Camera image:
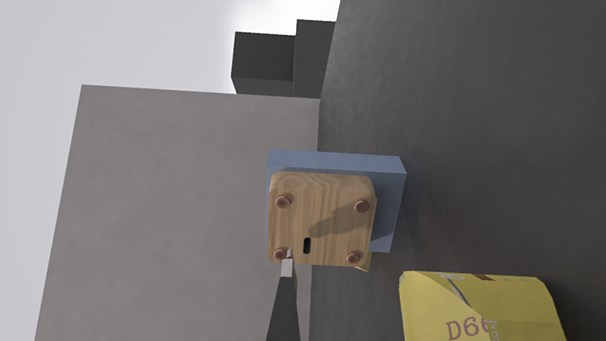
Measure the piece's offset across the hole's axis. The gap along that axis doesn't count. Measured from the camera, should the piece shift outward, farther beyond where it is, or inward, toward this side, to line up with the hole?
Outward
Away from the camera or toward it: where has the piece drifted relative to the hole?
Toward it
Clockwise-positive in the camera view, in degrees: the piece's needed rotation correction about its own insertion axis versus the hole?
12°
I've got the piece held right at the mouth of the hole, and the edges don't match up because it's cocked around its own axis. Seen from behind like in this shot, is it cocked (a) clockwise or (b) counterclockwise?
b
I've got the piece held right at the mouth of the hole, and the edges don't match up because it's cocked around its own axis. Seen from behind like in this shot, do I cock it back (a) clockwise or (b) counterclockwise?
a
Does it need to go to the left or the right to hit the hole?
right
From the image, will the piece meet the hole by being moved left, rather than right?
No
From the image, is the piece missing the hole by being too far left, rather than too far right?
Yes
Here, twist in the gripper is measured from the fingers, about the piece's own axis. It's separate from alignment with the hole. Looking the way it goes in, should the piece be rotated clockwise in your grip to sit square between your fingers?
Yes
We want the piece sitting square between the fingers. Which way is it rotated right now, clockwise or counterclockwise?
Right now it's rotated counterclockwise, by 12°.
